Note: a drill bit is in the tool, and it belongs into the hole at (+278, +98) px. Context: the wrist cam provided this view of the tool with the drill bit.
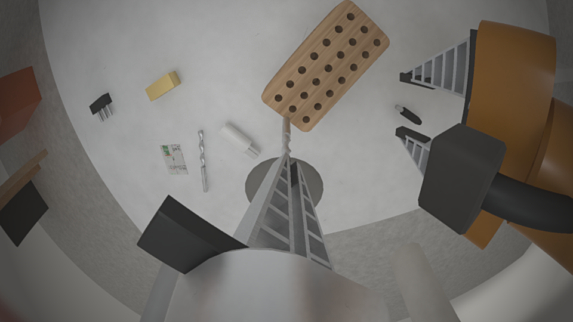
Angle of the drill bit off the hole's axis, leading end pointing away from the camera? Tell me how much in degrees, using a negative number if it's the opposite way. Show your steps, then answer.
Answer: If it were straight, the drill bit would be seen about 19° from end-on
It's seen about 19° from end-on
Its back end leans 19 - 19 = 0°
Final answer: 0
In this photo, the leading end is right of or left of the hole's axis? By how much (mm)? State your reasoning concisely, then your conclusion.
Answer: Leading end at [286, 119], hole at [278, 98]
Gap along the axis ≈ 1.1 mm
Pushed straight in, it lands at [286, 119]
Its miss has a component of 9.2 px right
Scale that way ≈ 1.1 px/mm
Offset = 9.2 / 1.1 = 8.4 mm
Final answer: 8.4 mm right
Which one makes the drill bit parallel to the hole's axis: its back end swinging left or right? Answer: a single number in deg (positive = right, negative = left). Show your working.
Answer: Leading end at [286, 119]
50 mm back along its center line: [286, 142]
If it were straight, that would be at [286, 142]
The difference has a component of 0.0 px right
At about 1.41 px/mm, that's 0.0 / 1.41 = 0.0 mm
Its back end leans asin(0.0 / 50) = 0° that way
Final answer: 0
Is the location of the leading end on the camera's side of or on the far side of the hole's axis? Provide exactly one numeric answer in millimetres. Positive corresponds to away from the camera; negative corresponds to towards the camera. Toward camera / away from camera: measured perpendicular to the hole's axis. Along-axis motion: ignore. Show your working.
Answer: Leading end at [286, 119], hole at [278, 98]
Gap along the axis ≈ 1.1 mm
Pushed straight in, it lands at [286, 119]
Its miss has a component of 20.6 px away from the camera
Scale that way ≈ 1.05 px/mm
Offset = 20.6 / 1.05 = 19.6 mm
Final answer: +19.6
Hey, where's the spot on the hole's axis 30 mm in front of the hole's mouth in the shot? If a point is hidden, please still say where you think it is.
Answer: [277, 107]
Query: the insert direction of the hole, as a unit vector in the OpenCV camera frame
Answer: [0.00, -0.50, 0.86]
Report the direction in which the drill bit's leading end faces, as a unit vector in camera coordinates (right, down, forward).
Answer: [0.00, -0.50, 0.86]
